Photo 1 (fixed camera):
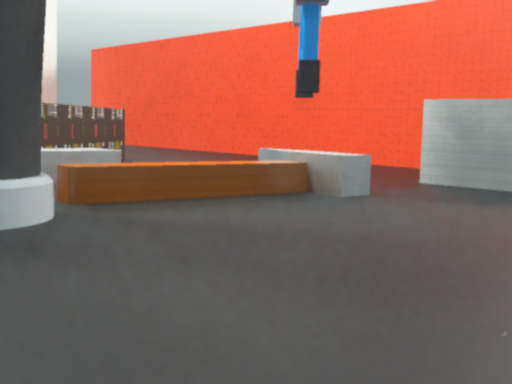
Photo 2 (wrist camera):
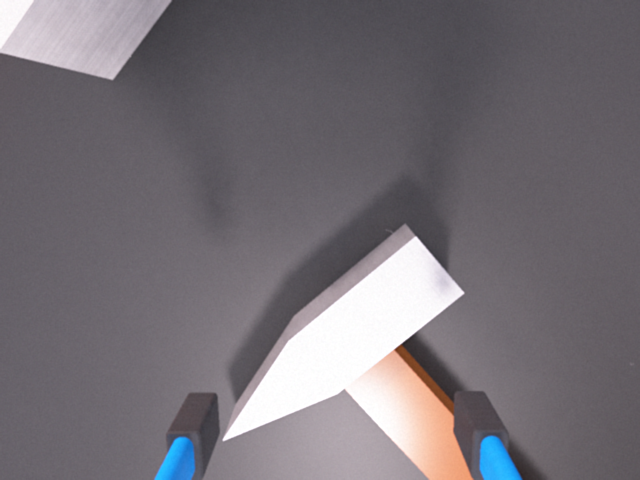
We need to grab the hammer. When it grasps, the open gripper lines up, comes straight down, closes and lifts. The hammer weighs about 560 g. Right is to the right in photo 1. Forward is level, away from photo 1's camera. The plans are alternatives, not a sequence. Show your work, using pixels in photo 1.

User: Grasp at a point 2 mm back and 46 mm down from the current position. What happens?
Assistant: Open fingertips: (305, 160) and (301, 155)
Their height above the table: 23 mm
Way in: clear.
The fingers overlap it by 5 mm from their tips.
Width at the pads: 50 mm
Once gripped, the pads press on it about 10° from head-on.
Weight: about 560 g
Center of mass: (302, 171), 13 mm horizontally from the middle of where it's gripped
The pads can hold that.
Answer: It's held firmly, and lifts cleanly.

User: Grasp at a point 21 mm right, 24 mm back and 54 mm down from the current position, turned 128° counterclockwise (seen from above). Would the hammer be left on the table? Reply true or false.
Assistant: Open fingertips: (297, 173) and (371, 171)
Their height above the table: 15 mm
Way in: clear.
The fingers overlap it by 13 mm from their tips.
Width at the pads: 27 mm
Once gripped, the pads press on it head-on.
Weight: about 560 g
Center of mass: (302, 171), 26 mm horizontally from the middle of where it's gripped
The pads can hold that.
Answer: false
